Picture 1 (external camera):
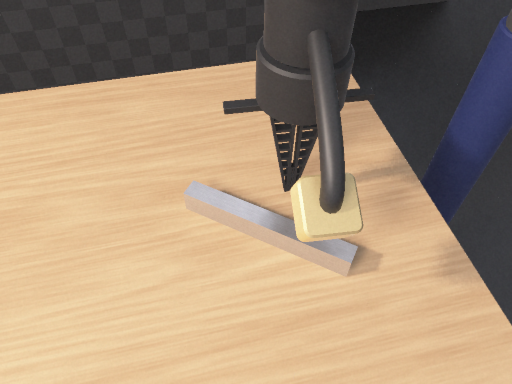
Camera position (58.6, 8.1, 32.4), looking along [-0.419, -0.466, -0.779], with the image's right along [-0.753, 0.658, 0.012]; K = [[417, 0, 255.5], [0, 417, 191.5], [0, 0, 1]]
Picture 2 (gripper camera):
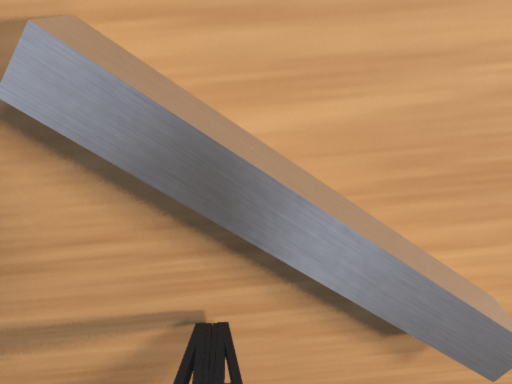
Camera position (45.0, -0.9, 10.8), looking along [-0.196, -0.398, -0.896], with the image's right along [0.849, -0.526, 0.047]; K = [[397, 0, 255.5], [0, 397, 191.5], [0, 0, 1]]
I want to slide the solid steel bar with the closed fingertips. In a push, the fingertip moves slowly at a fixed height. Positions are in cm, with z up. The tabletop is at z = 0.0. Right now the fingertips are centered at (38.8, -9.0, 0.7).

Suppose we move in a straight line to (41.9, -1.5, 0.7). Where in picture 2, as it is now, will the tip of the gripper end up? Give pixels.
(142, 89)

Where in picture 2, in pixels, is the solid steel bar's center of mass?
(312, 224)

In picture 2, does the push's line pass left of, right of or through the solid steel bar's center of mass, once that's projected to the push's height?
Left of it

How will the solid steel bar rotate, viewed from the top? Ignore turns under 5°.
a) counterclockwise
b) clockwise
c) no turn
b
